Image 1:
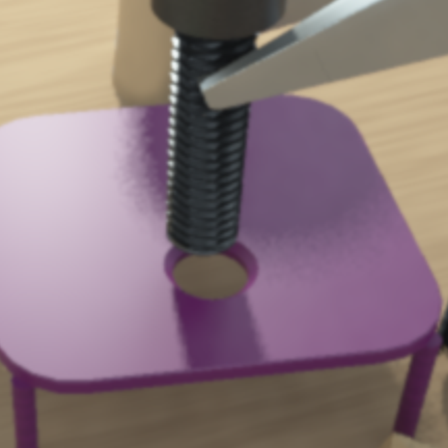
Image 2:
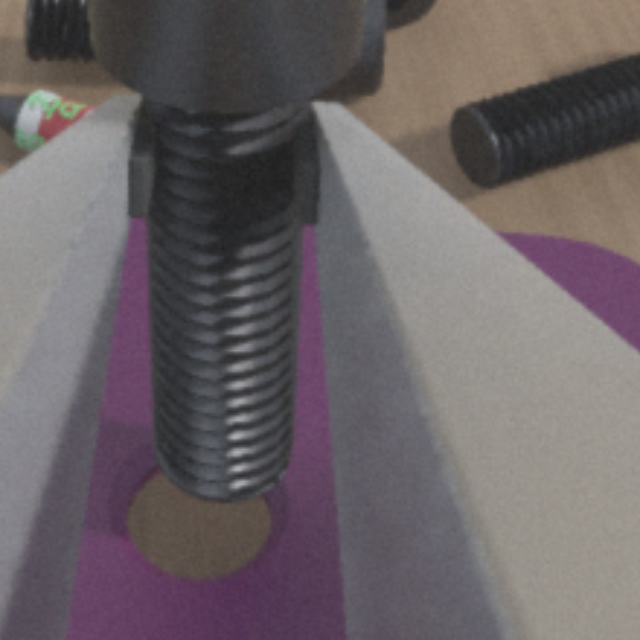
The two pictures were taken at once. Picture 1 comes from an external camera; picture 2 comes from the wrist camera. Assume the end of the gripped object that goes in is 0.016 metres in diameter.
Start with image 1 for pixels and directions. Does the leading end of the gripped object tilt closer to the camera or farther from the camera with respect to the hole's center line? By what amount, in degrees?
0 degrees
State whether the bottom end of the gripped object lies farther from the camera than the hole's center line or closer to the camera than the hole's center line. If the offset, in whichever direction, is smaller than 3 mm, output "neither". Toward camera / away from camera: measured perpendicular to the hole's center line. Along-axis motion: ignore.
neither
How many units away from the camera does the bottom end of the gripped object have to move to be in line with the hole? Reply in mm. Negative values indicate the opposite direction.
-2.1
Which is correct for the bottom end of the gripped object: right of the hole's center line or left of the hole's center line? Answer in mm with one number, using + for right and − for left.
-2.6
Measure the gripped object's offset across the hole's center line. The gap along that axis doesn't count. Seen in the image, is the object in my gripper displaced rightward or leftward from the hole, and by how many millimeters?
Leftward, 2.6 mm
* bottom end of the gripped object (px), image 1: [201, 233]
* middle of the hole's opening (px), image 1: [210, 265]
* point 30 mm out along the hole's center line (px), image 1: [220, 157]
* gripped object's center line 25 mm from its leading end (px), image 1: [208, 140]
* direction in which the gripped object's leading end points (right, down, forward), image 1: [0.04, 0.74, 0.67]
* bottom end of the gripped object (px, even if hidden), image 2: [223, 447]
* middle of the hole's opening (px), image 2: [198, 502]
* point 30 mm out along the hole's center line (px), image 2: [194, 311]
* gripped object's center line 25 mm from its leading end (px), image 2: [224, 283]
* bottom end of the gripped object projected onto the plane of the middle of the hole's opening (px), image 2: [223, 490]
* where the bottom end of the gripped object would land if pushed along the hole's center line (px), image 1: [199, 258]
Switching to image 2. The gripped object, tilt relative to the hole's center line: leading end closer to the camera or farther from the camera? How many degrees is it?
0 degrees
